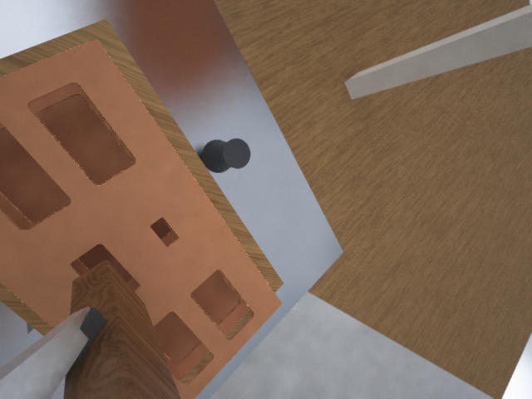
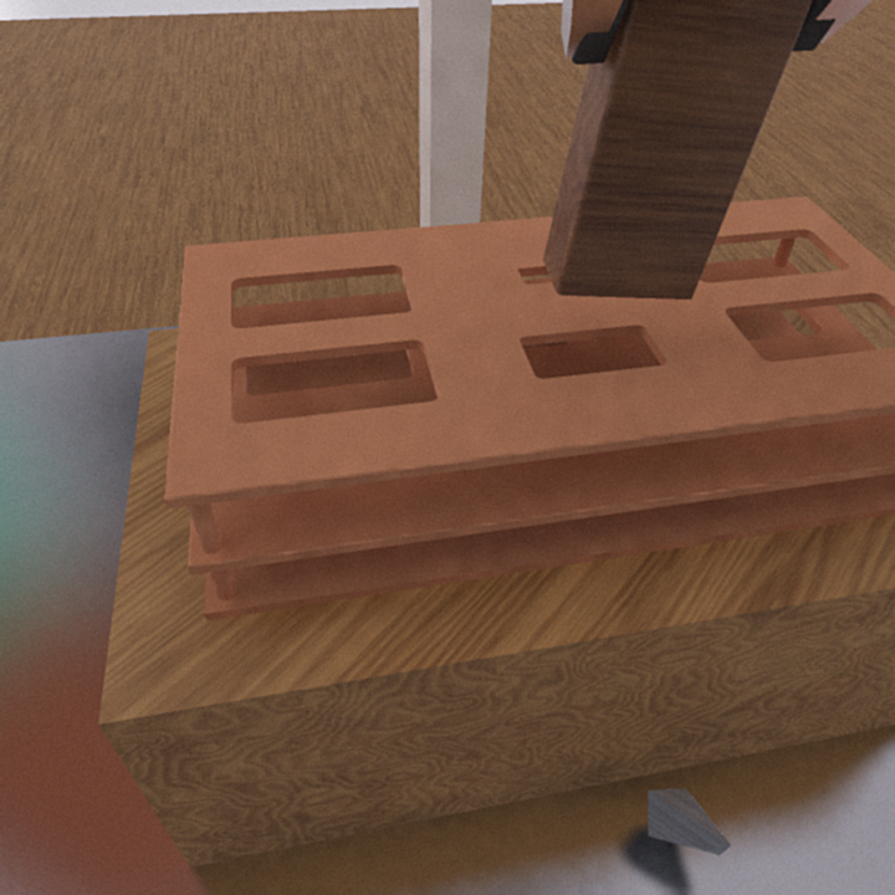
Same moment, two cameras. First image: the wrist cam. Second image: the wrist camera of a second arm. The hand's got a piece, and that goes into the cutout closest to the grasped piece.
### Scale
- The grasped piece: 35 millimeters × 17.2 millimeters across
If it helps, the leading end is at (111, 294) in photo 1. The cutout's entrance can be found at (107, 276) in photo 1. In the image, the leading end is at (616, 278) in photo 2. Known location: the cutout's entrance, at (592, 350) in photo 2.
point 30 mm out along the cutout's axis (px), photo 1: (108, 296)
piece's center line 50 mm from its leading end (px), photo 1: (123, 357)
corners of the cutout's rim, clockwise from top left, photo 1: (68, 265), (100, 242), (141, 286), (113, 309)
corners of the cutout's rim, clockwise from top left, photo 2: (517, 337), (642, 324), (669, 364), (536, 379)
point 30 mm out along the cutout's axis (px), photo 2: (611, 250)
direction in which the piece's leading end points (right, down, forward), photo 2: [-0.12, 0.72, 0.69]
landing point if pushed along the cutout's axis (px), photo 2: (602, 350)
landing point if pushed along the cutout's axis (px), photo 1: (110, 280)

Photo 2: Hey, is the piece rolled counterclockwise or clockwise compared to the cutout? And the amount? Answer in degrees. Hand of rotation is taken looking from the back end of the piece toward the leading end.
clockwise, 4°

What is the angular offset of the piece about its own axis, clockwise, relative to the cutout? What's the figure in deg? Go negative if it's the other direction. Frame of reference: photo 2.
4

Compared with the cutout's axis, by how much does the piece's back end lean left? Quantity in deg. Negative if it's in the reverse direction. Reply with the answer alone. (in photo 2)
-6

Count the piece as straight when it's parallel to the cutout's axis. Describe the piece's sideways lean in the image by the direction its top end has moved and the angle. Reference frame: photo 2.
Right, 6°

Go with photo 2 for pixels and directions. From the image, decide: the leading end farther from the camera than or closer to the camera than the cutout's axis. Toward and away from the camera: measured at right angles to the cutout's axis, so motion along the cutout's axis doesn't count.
farther

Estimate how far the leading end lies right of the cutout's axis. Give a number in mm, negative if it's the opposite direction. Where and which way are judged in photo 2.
2.6

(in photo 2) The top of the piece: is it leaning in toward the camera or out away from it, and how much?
Out away from the camera, 2 degrees

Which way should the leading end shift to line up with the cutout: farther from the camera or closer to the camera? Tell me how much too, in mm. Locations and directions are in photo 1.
closer, 2.5 mm

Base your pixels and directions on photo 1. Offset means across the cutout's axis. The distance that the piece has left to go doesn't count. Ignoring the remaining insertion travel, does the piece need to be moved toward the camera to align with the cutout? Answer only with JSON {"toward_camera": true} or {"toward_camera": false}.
{"toward_camera": true}

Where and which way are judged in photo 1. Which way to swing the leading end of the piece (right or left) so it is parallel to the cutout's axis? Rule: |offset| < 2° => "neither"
right

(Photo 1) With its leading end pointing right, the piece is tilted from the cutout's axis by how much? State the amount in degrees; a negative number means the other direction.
-2
